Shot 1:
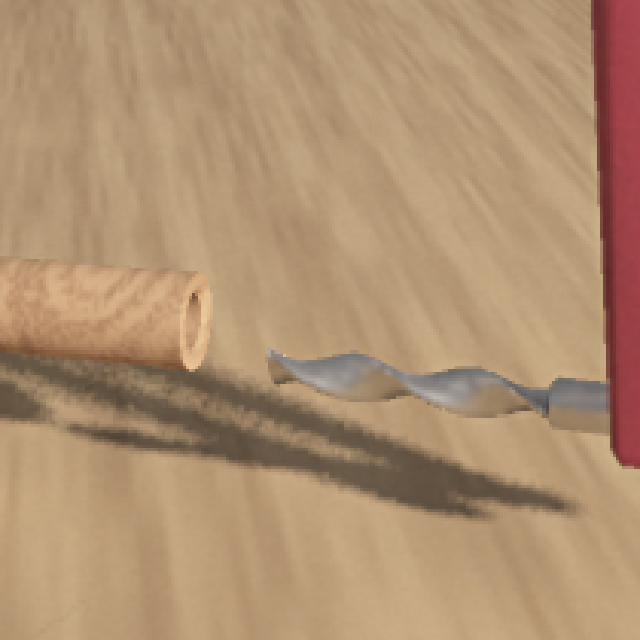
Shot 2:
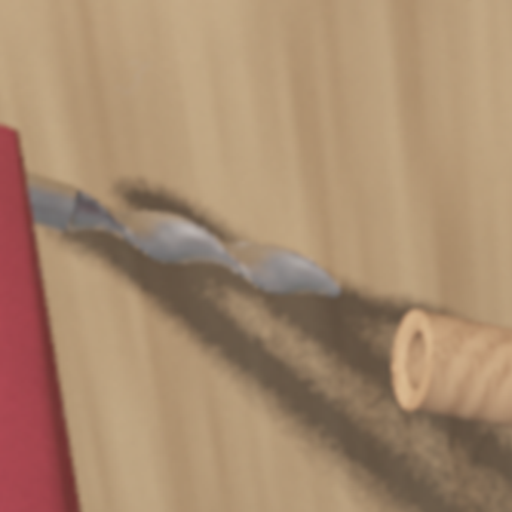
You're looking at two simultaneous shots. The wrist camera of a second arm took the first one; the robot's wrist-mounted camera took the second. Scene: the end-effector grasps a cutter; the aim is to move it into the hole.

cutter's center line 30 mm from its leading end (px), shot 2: [93, 216]
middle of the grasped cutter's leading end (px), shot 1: [274, 367]
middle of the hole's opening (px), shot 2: [412, 359]
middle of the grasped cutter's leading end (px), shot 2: [331, 285]
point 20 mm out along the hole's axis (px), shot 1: [361, 336]
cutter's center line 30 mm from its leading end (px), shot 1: [527, 398]
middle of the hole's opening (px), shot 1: [196, 321]

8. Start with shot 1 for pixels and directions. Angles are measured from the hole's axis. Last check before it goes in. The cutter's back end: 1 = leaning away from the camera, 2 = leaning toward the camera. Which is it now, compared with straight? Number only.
2

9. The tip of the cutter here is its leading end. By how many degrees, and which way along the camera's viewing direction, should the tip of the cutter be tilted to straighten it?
7° toward the camera

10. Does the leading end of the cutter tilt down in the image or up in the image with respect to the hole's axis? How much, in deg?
up, 2°
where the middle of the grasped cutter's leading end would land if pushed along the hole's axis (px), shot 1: [177, 358]
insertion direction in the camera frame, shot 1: [-0.95, -0.05, 0.31]
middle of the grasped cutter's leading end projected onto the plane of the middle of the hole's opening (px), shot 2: [424, 303]

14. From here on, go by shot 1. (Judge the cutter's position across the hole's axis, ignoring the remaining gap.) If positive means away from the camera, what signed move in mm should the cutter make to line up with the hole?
+5.2 mm

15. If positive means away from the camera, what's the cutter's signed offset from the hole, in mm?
-5.2 mm
